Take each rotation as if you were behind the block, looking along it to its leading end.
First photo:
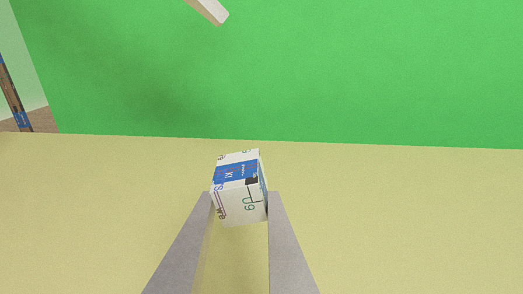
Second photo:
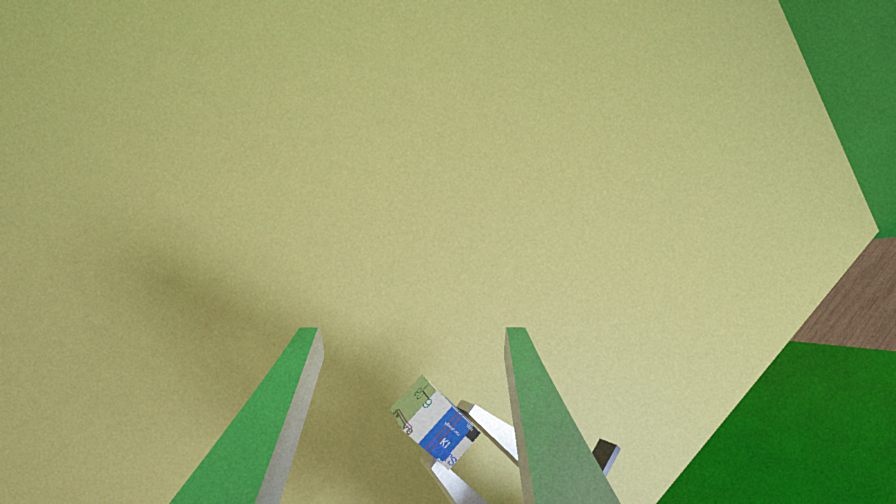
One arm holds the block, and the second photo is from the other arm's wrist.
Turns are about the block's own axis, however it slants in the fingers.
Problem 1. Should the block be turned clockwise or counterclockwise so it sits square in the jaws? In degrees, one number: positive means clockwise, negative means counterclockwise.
12.7
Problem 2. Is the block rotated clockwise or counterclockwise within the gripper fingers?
counterclockwise
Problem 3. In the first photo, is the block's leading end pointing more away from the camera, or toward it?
away
